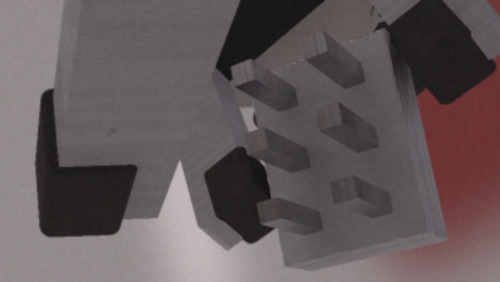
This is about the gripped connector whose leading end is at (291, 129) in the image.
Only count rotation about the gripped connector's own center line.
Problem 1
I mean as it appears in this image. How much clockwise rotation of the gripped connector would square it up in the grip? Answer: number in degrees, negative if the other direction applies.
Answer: -22
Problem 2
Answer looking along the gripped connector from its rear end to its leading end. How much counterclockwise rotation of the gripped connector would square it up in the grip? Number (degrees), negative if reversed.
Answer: -22
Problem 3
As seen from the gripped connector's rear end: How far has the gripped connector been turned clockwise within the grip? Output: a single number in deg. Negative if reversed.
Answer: -22
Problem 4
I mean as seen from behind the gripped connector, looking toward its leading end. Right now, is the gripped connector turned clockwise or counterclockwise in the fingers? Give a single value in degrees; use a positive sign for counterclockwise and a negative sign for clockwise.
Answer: 22
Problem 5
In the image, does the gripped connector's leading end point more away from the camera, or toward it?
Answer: toward
